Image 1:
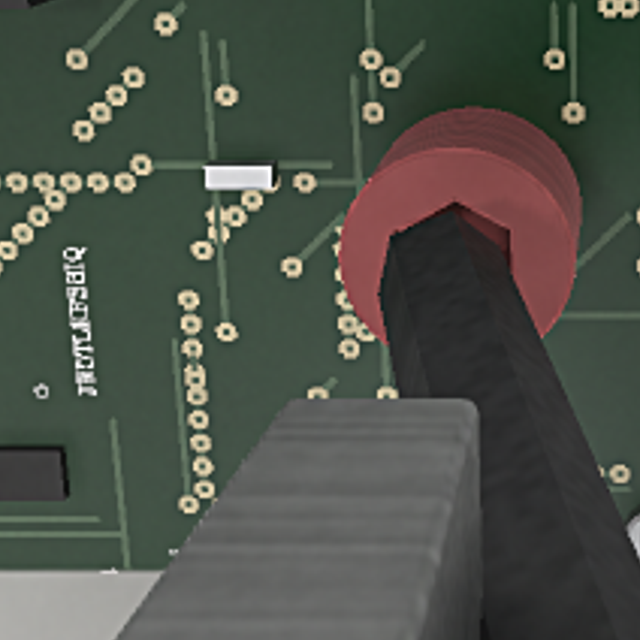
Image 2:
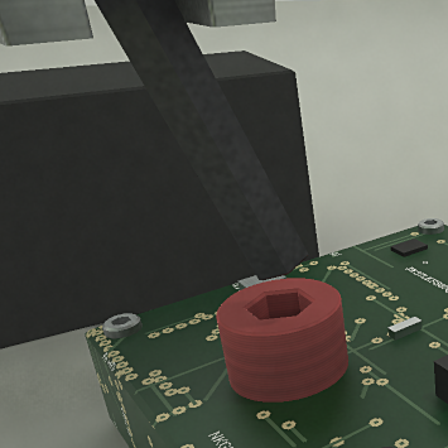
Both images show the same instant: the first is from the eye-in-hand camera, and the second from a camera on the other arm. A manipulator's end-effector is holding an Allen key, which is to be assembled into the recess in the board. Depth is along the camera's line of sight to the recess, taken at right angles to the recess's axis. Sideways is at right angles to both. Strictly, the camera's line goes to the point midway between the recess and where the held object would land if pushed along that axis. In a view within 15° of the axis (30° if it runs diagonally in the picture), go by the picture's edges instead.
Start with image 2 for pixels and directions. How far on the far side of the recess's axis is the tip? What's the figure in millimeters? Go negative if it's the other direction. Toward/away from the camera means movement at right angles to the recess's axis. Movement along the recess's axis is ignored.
-2.9

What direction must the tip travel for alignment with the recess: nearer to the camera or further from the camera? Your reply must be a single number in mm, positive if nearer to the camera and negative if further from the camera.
-2.9

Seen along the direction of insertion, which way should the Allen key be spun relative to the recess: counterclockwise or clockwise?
It should be spun counterclockwise.

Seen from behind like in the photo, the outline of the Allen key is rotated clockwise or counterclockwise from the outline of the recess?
clockwise

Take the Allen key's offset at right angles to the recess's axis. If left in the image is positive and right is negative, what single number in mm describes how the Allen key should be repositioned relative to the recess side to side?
+1.3 mm

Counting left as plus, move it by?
1.3 mm

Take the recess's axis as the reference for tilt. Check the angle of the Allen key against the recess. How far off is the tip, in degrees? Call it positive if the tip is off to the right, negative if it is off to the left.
+18°

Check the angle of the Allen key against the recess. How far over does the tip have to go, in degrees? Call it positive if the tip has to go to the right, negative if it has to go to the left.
-18°

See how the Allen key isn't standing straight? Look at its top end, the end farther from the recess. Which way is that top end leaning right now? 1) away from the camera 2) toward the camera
2

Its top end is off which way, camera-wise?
Toward the camera.
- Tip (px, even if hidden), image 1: (437, 266)
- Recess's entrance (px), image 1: (456, 262)
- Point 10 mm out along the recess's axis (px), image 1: (435, 318)
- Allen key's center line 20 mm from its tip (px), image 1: (487, 421)
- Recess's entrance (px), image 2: (279, 303)
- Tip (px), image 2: (281, 264)
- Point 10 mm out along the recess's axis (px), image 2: (270, 246)
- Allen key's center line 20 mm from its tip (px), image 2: (217, 148)
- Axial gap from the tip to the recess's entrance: 8.0 mm
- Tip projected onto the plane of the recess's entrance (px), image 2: (289, 310)
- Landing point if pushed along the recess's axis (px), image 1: (454, 225)

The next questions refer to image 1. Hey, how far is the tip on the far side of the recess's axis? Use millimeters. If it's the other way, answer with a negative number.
-2.9

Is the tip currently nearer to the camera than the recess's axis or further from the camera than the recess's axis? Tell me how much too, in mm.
2.9 mm nearer

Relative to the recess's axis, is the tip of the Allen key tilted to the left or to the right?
Left

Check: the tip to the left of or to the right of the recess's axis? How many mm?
1.2 mm left

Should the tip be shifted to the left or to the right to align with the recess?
Right
